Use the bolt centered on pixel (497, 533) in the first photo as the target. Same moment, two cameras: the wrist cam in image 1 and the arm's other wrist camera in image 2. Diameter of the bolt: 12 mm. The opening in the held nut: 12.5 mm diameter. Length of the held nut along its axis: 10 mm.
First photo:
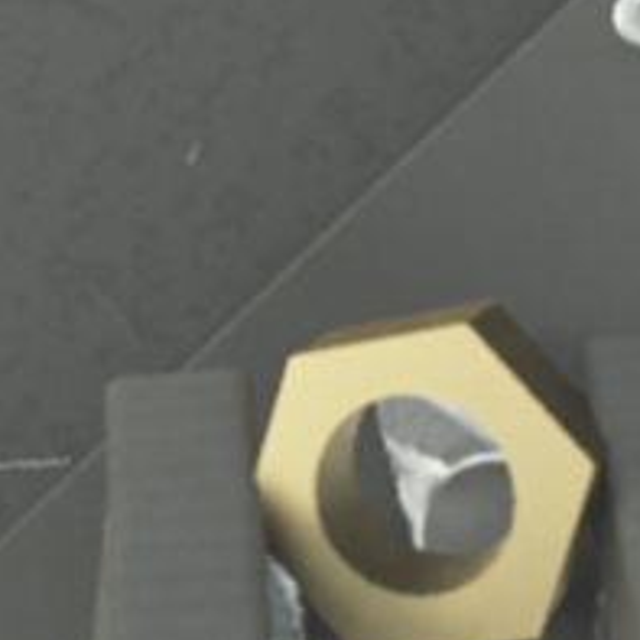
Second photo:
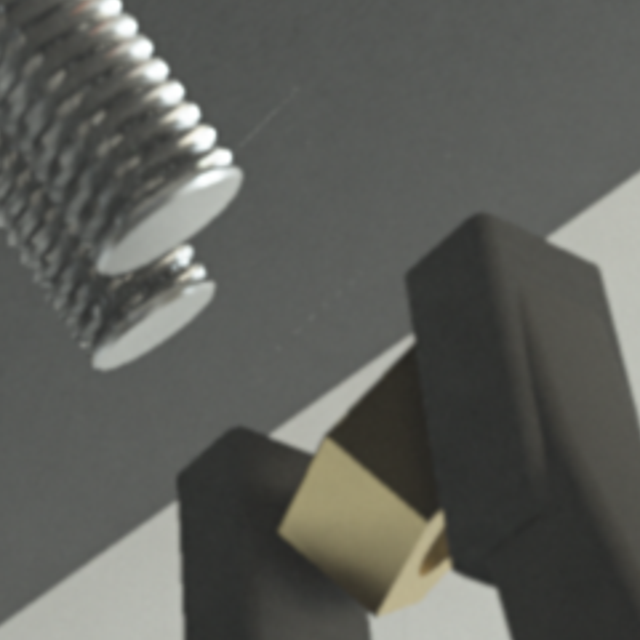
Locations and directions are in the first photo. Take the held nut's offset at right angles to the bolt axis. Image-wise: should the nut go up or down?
Down
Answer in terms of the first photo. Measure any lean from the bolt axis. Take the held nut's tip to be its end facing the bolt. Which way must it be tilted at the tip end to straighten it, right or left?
left
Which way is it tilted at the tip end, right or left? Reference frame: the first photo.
right
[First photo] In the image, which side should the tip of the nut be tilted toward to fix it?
Left
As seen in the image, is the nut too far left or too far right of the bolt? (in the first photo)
Too far left
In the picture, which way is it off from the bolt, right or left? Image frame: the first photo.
left
